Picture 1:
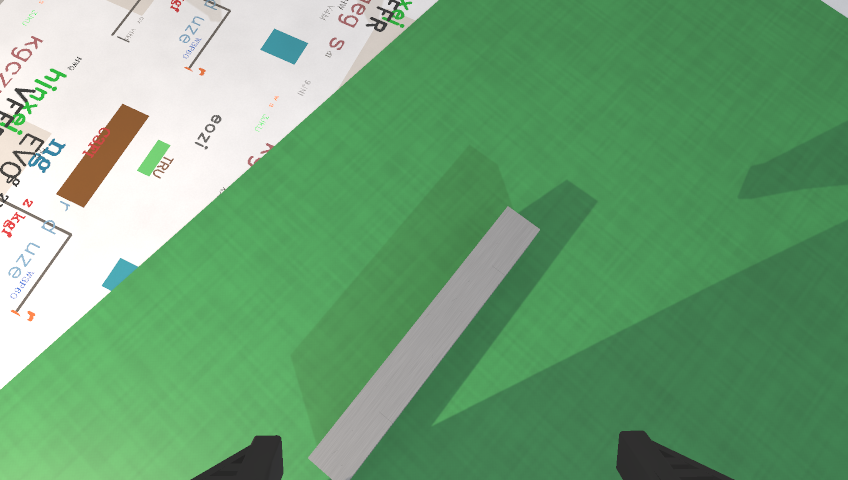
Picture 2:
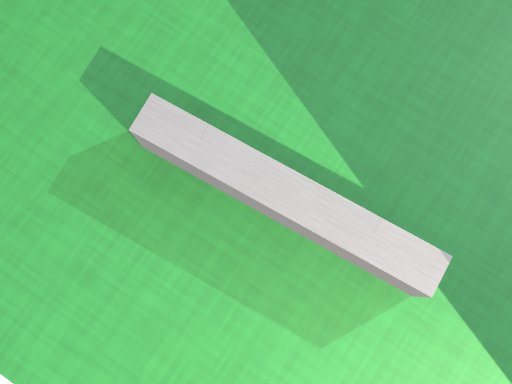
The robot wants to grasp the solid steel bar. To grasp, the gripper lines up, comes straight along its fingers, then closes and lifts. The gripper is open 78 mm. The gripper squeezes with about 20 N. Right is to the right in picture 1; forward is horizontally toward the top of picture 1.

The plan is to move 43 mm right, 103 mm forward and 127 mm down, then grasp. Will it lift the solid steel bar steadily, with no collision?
No
